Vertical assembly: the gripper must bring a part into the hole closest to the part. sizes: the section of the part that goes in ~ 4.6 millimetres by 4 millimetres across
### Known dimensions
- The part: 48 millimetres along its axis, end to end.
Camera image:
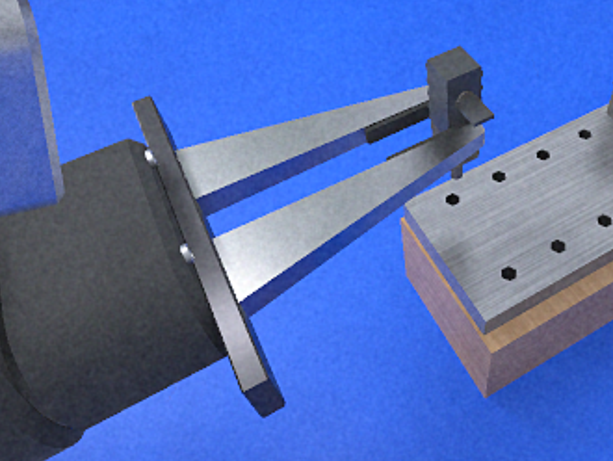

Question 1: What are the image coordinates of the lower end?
x=456, y=175
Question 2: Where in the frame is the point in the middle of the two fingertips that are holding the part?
x=464, y=111
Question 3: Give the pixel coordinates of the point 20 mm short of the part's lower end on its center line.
x=455, y=133
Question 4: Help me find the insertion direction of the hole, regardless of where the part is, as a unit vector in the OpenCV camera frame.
[0.03, 0.62, 0.78]
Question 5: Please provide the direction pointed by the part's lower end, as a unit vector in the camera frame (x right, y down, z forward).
[0.06, 0.64, 0.77]
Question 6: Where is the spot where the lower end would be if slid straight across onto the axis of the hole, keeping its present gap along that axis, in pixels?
x=453, y=162
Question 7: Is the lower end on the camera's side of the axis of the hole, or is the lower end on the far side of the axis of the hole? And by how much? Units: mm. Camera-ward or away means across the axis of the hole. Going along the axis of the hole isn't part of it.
5 mm to the camera's side
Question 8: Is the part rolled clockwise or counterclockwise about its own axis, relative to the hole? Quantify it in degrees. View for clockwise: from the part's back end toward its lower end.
Unclear from this view: probably between 20 deg clockwise and 23 deg counterclockwise. A closer look or another angle would help.
